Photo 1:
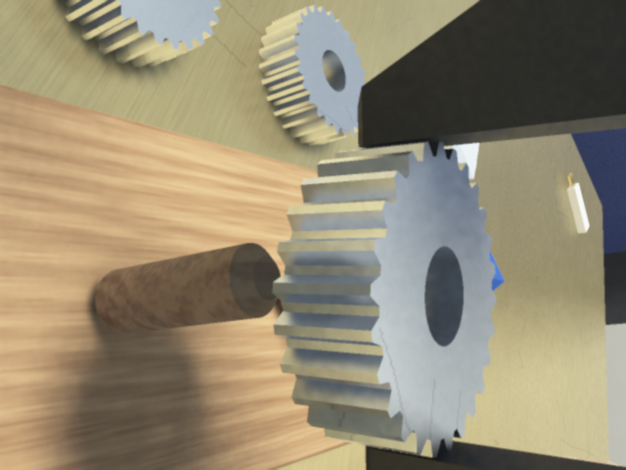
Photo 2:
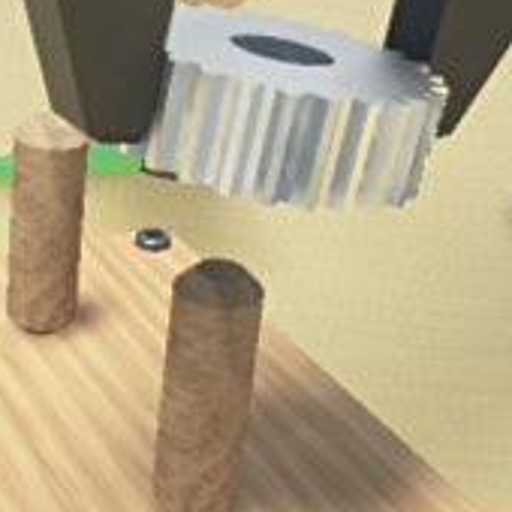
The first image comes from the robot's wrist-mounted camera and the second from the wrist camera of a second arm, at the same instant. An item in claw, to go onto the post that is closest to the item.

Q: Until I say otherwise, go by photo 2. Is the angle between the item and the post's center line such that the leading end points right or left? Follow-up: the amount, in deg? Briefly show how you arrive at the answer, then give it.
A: Leading end at (258, 150)
10 mm back along its center line: (281, 52)
If it were straight, that would be at (270, 53)
The difference has a component of 10.9 px right
At about 10.55 px/mm, that's 10.9 / 10.55 = 1.0 mm
Its tail end leans asin(1.0 / 10) = 6° that way, so its leading end points left
Answer: 6° left

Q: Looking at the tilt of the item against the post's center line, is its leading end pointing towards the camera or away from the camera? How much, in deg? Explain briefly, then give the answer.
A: If it were straight, the item would be seen about 68° from end-on
It's seen about 73° from end-on
Its tail end leans 73 - 68 = 5° away from the camera, so its leading end points towards the camera
Answer: 5° towards

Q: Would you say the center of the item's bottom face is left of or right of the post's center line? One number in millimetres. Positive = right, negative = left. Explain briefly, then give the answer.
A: Leading end at (258, 150), post at (220, 270)
Gap along the axis ≈ 12.3 mm
Pushed straight on, it lands at (244, 262)
Its miss has a component of 22.6 px right
Scale that way ≈ 9.91 px/mm
Offset = 22.6 / 9.91 = 2.3 mm
Answer: +2.3

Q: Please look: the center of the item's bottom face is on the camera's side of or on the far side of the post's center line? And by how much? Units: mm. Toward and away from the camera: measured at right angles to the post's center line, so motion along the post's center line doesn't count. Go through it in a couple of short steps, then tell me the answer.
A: Photo 2: leading end at (258, 150), post at (220, 270)
Photo 1: leading end at (359, 293), post at (267, 278)
Let g be the gap along the axis, d the offset away from photo 2's camera, and s the offset to the right in photo 2
s ≈ 2.3 mm
In photo 2 it looks 12.1 mm out along the axis: 0.89 g + 0.45 d = 12.1
In photo 1 it looks 3.3 mm across the axis (down is positive): 0.64 d + 0.77 s = 3.3
Solving: g = 12.4 mm, d = 2.4 mm
Answer: 2.4 mm to the far side
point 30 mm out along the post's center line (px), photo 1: (507, 239)
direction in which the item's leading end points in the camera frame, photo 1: [-0.83, 0.02, 0.56]
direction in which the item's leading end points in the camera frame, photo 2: [-0.18, 0.91, 0.38]
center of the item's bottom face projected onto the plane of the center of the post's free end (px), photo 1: (273, 304)
